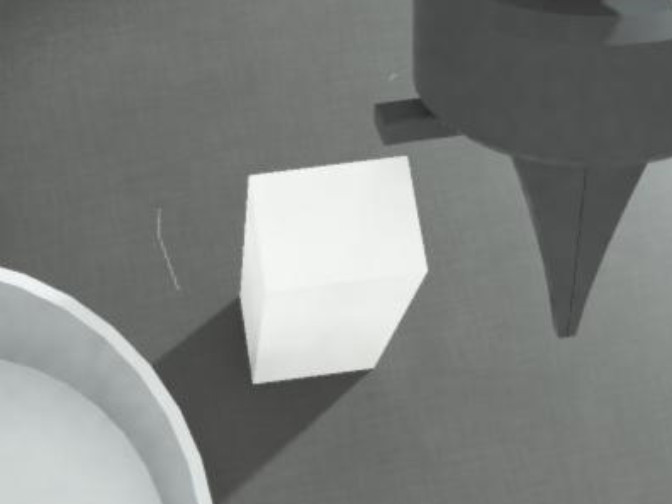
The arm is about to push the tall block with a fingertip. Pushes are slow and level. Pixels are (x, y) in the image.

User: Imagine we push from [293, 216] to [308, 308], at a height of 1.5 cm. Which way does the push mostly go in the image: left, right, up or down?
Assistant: down

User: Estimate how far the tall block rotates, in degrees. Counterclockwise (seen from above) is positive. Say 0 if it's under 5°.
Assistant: 0
